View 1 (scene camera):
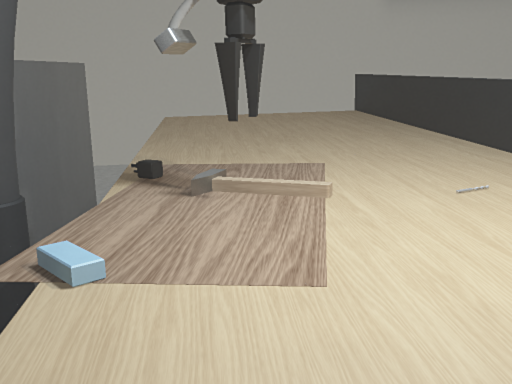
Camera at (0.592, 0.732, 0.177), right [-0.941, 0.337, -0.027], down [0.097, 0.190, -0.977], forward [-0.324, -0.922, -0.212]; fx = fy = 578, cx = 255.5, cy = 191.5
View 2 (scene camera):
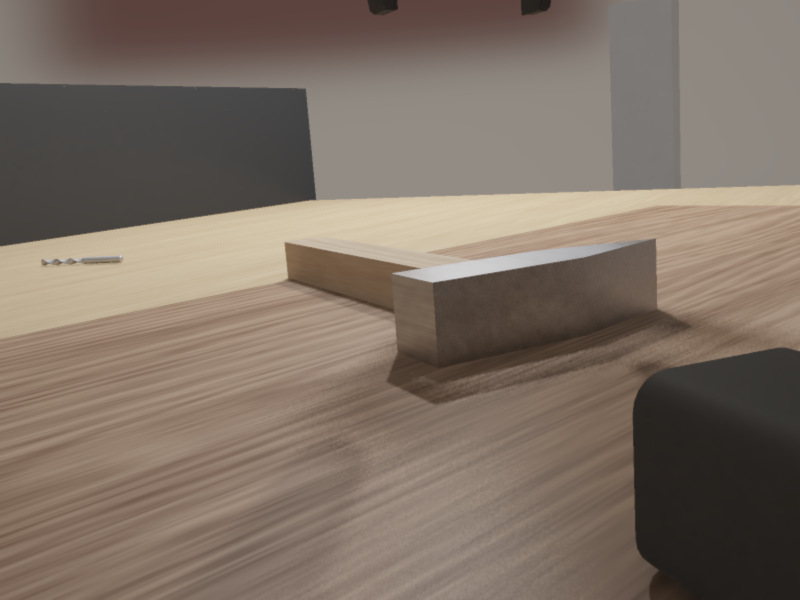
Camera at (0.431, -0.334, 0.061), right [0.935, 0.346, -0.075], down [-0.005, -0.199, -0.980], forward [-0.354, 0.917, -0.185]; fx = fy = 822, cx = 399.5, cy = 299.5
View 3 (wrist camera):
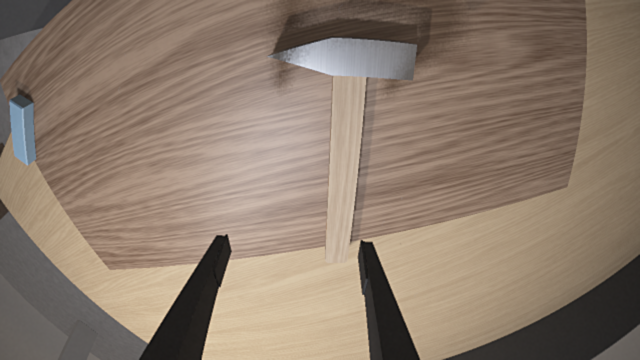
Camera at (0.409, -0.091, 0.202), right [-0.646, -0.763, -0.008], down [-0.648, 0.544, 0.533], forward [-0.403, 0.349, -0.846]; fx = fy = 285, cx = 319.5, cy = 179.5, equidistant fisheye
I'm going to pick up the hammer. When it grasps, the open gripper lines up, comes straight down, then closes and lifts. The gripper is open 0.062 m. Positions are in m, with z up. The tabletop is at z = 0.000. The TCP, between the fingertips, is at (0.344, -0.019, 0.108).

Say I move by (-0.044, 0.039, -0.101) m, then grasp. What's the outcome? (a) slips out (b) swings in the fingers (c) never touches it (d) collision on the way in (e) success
d

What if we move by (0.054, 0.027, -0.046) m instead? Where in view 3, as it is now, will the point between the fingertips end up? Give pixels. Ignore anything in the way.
(204, 157)

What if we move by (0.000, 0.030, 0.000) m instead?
(252, 271)

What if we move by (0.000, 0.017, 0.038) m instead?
(256, 327)

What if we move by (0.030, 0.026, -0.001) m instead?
(213, 233)
